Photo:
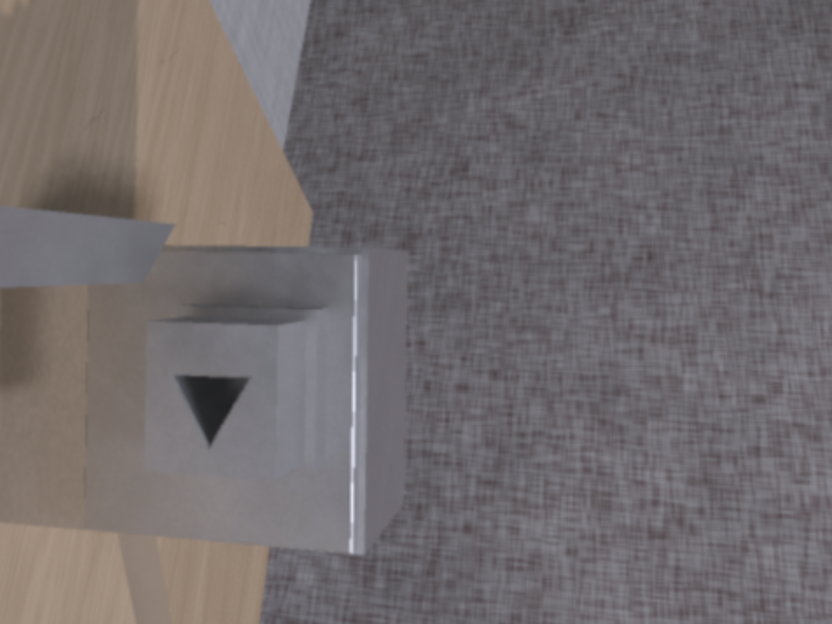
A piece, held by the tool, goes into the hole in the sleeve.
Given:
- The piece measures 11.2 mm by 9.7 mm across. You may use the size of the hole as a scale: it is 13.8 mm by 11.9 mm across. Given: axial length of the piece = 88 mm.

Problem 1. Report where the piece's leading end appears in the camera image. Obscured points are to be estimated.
(144, 243)
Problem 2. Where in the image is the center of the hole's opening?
(209, 399)
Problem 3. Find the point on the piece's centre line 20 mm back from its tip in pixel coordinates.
(90, 240)
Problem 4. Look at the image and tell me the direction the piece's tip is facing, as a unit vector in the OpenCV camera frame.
[0.26, 0.01, 0.97]
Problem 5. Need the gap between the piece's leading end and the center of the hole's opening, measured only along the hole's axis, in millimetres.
9
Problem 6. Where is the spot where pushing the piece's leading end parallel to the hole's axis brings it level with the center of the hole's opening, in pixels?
(165, 244)
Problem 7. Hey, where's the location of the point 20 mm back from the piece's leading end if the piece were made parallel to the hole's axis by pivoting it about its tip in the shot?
(90, 240)
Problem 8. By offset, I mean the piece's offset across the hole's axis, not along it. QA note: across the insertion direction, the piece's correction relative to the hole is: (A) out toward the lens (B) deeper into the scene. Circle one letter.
A
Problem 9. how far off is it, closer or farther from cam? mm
farther, 5 mm
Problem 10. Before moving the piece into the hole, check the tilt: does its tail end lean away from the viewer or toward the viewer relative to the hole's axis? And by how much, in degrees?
0 degrees
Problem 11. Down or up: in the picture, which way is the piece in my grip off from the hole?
up
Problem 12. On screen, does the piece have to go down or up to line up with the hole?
Down
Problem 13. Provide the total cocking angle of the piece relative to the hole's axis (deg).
0
